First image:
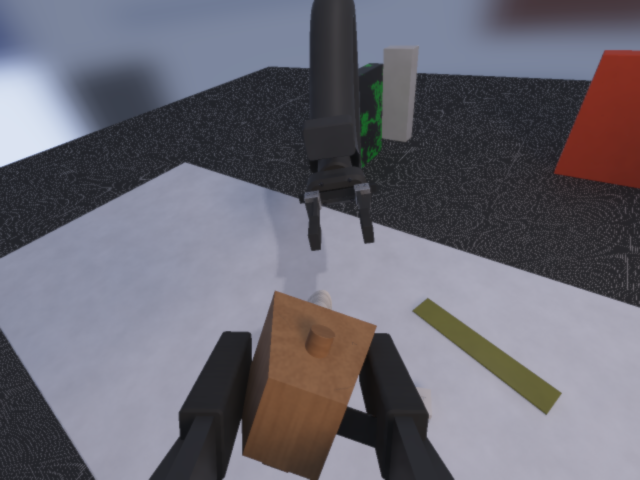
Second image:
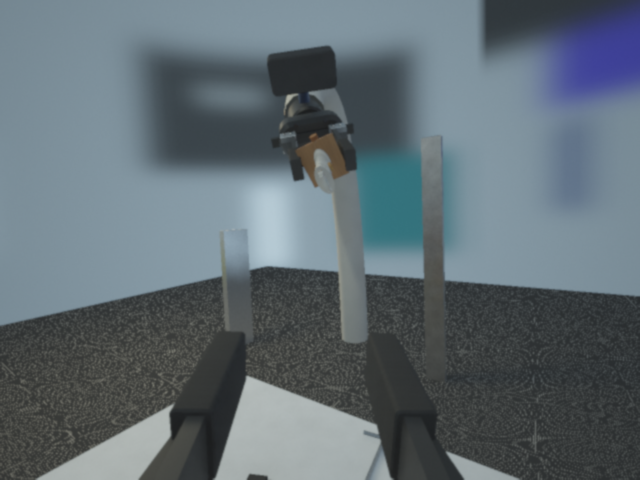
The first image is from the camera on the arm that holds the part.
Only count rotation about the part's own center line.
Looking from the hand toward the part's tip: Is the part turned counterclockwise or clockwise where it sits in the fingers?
Clockwise
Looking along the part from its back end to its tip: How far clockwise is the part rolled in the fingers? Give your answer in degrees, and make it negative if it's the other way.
17
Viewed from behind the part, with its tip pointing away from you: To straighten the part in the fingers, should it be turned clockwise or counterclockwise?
Counterclockwise
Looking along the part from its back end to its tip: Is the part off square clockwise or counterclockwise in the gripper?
Clockwise
